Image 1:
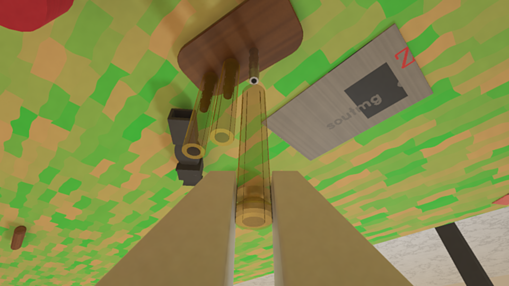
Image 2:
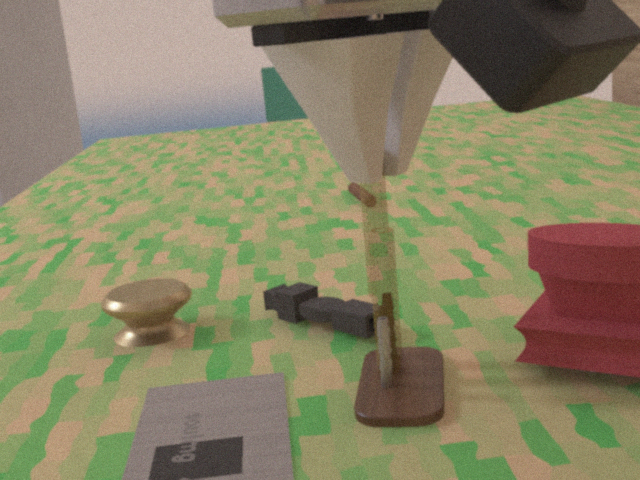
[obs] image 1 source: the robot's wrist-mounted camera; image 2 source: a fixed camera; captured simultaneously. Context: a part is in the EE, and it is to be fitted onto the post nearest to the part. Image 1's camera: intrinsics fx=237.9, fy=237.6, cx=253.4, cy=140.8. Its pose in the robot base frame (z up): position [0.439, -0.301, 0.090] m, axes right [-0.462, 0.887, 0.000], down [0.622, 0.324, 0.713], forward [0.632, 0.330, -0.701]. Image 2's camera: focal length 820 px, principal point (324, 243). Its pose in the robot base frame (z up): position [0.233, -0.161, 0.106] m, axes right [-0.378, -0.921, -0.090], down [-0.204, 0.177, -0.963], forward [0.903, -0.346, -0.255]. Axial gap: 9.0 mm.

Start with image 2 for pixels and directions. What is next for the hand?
It's lined up and straight, so guide it straight on.
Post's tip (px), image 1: (253, 81)
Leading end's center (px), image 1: (253, 93)
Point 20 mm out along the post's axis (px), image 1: (254, 111)
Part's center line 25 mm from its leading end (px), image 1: (253, 139)
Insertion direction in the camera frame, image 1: [0.00, -0.71, 0.70]
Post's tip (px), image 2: (382, 318)
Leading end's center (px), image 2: (381, 294)
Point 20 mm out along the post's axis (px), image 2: (378, 265)
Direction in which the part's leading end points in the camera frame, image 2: [0.09, 0.96, 0.26]
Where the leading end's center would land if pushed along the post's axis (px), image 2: (382, 318)
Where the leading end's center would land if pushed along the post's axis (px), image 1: (253, 80)
